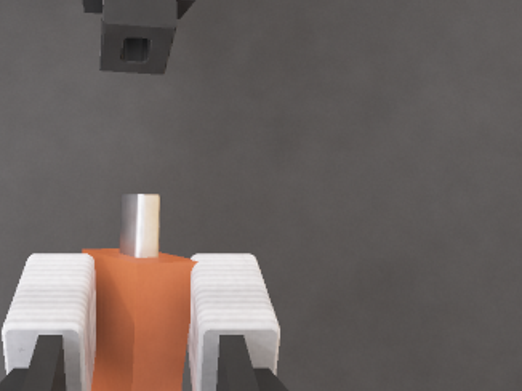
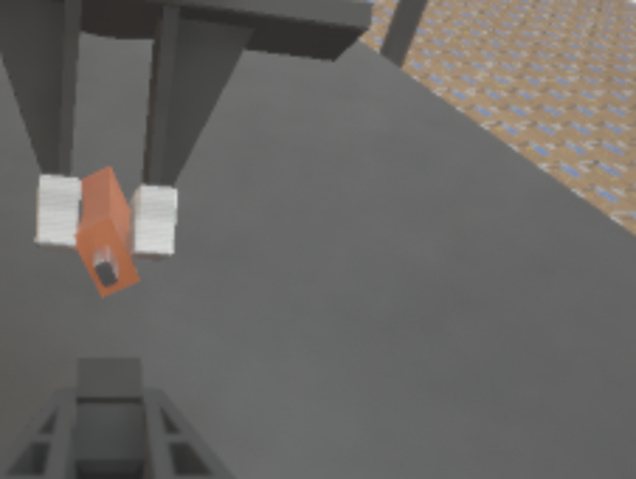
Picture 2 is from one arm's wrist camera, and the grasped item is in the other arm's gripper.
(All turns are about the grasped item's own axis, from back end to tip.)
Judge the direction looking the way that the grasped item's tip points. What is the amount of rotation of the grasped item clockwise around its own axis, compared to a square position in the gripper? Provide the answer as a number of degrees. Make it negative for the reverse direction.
31
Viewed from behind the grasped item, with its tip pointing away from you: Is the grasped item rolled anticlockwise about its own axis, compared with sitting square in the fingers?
no
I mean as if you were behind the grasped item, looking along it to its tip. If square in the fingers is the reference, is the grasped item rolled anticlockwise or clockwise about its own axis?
clockwise
